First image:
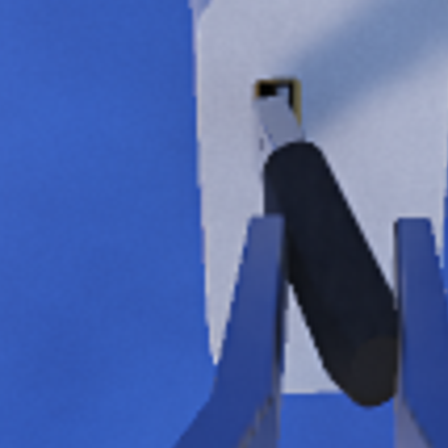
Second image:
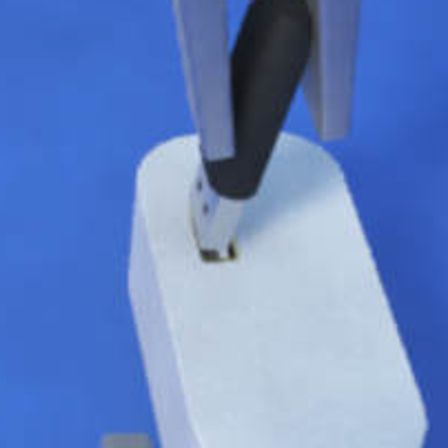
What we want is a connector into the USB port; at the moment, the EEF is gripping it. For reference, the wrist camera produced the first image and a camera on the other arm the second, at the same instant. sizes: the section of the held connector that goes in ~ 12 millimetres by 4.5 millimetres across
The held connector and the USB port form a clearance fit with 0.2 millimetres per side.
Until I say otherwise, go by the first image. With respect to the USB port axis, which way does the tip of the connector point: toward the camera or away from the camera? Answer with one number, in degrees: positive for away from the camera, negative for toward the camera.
-3
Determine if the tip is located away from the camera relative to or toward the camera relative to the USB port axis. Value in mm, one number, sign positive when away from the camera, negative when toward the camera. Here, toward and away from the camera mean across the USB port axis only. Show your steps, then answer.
The first image: tip at (268, 133), USB port at (277, 121)
The second image: tip at (206, 224), USB port at (213, 232)
Let g be the gap along the axis, d the offset away from the first image's camera, and s the offset to the right in the first image
s ≈ -1.4 mm
In the first image it looks 1.3 mm out along the axis: 0.56 g + 0.83 d + 0.01 s = 1.3
In the second image it looks 1.2 mm out along the axis: 0.73 g - 0.63 d + 0.26 s = 1.2
Solving: g = 2.2 mm, d = 0.1 mm
=> +0.1
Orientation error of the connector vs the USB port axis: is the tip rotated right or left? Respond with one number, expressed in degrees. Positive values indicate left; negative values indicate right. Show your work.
Tip at (268, 133)
30 mm back along its center line: (334, 279)
If it were straight, that would be at (290, 279)
The difference has a component of 43.9 px right
At about 8.67 px/mm, that's 43.9 / 8.67 = 5.1 mm
Its tail end leans asin(5.1 / 30) = 10° that way, so its tip points left
=> +10
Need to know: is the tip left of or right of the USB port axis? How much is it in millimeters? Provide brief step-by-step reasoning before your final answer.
Tip at (268, 133), USB port at (277, 121)
Gap along the axis ≈ 2.2 mm
Pushed straight in, it lands at (267, 124)
Its miss has a component of 10.5 px left
Scale that way ≈ 7.44 px/mm
Offset = 10.5 / 7.44 = 1.4 mm
=> left, 1.4 mm
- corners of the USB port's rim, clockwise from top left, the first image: (258, 83), (296, 81), (296, 158), (259, 160)
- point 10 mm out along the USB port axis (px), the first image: (284, 164)
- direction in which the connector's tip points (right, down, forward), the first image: [-0.30, -0.54, 0.79]
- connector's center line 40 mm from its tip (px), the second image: (279, 27)
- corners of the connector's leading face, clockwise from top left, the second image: (186, 196), (213, 198), (227, 251), (199, 250)
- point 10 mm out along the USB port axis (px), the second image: (219, 185)
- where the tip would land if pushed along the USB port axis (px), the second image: (205, 234)
